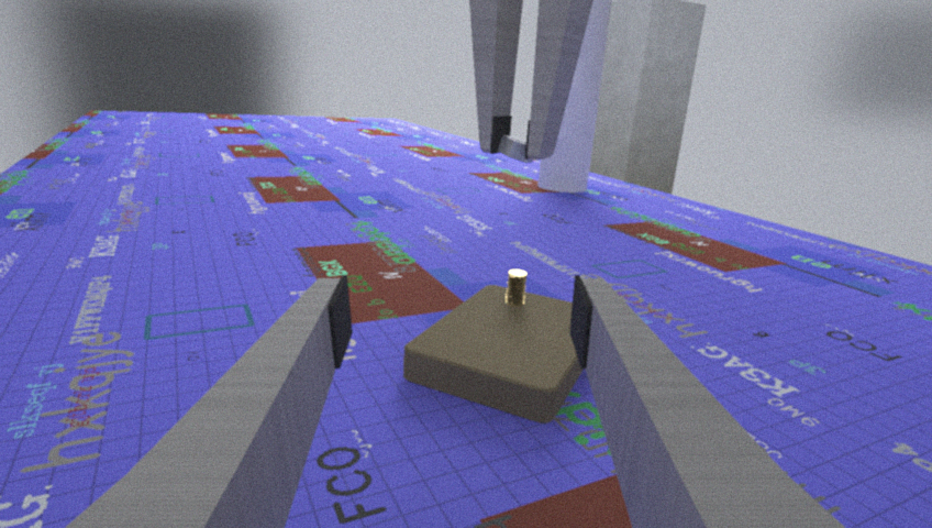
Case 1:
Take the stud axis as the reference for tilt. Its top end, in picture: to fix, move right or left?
left
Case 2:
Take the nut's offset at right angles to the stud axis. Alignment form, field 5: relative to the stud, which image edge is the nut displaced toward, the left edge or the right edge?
Left edge
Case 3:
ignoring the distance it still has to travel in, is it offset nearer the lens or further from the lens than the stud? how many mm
further from the lens, 2.3 mm
